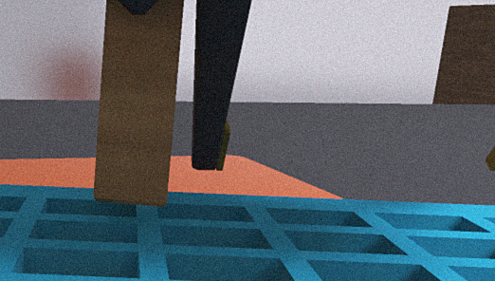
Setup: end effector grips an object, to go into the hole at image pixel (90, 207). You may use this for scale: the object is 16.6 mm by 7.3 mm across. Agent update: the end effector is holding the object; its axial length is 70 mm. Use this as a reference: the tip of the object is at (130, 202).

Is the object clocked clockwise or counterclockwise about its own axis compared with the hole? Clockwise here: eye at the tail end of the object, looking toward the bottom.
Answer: Clockwise

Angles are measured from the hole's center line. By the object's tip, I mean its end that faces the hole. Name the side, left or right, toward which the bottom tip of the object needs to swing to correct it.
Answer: right

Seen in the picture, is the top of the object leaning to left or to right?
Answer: right

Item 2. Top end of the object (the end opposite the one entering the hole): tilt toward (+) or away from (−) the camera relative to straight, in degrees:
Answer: -6°

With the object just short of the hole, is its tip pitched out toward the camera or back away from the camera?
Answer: Out toward the camera

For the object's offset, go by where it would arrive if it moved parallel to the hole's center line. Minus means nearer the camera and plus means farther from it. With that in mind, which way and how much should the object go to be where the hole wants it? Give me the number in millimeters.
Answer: +5.7 mm

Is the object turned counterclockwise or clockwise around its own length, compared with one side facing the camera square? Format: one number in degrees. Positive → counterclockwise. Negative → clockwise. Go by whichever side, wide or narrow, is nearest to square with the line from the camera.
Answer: -3
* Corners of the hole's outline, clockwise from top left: (47, 198), (135, 201), (136, 217), (40, 212)
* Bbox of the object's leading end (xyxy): [97, 197, 162, 207]
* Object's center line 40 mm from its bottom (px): (144, 23)
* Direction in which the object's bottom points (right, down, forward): [-0.07, 0.98, 0.16]
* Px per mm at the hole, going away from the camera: 1.2
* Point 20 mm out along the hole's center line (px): (92, 124)
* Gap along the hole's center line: 3.2 mm
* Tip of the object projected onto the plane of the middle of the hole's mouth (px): (129, 215)
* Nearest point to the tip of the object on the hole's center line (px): (90, 194)
